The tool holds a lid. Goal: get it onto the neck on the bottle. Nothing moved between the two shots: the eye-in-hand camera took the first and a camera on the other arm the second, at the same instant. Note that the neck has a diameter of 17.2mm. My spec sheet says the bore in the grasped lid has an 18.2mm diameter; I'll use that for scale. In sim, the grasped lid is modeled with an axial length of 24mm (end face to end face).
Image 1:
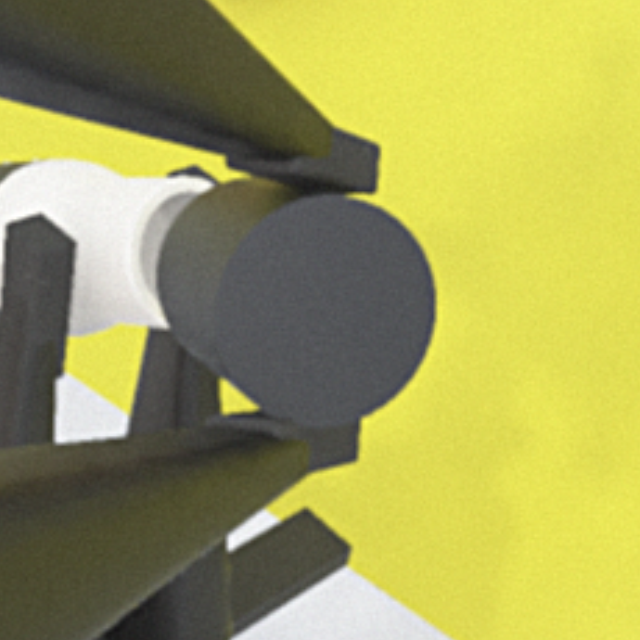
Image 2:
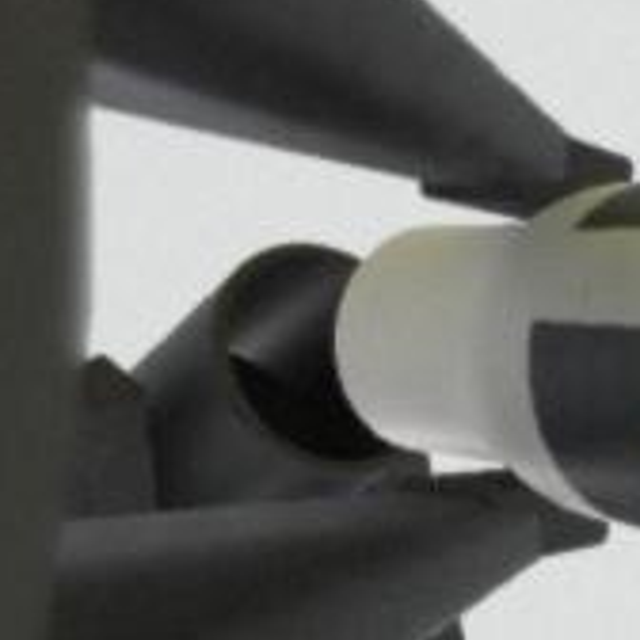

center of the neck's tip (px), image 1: (190, 253)
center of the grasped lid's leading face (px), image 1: (252, 274)
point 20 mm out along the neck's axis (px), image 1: (312, 258)
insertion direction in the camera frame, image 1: [-0.70, -0.04, 0.71]
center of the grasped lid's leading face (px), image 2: (330, 356)
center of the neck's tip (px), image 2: (431, 338)
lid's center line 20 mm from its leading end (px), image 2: (225, 441)
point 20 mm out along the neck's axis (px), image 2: (302, 328)
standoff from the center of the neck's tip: 12.5 mm
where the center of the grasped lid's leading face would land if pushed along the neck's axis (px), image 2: (414, 364)
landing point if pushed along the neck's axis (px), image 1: (179, 270)

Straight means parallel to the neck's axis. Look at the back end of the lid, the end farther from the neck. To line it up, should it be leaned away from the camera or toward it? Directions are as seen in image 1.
Away

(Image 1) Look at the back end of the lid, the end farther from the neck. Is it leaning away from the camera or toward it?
Toward it

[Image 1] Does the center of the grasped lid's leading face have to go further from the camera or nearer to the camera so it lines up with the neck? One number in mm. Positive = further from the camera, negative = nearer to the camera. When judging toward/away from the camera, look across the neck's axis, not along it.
1.5

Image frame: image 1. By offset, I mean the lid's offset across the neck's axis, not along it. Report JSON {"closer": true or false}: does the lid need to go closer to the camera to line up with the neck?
{"closer": false}

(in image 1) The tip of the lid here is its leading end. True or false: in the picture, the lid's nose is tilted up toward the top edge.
True
